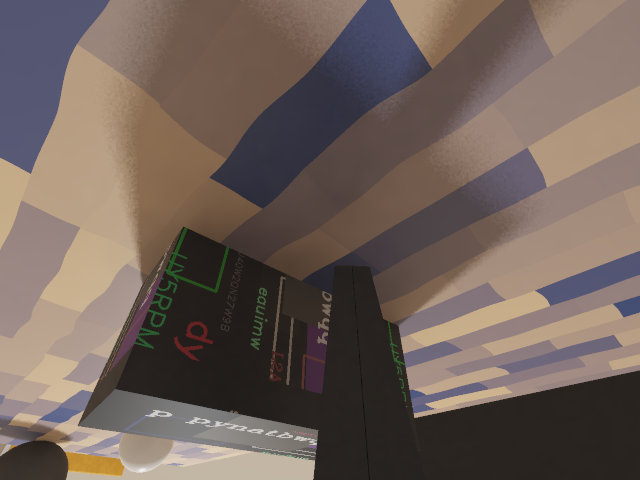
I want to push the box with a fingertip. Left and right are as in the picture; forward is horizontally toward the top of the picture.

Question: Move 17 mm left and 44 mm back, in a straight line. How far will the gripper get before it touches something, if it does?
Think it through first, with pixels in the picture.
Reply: Path of the gripper's tip: (350, 271) to (302, 336)
Height above the table: 15 mm to 15 mm
After 23 mm, a finger hits the box at (293, 425).
Answer: About 23 mm

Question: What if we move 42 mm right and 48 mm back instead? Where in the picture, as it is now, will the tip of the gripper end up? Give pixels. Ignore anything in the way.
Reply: (444, 342)

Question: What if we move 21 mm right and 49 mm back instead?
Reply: (392, 343)

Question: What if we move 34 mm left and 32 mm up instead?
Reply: (214, 379)

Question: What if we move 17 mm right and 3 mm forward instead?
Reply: (408, 266)

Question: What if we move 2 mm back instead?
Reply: (350, 276)

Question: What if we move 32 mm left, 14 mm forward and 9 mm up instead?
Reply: (229, 265)
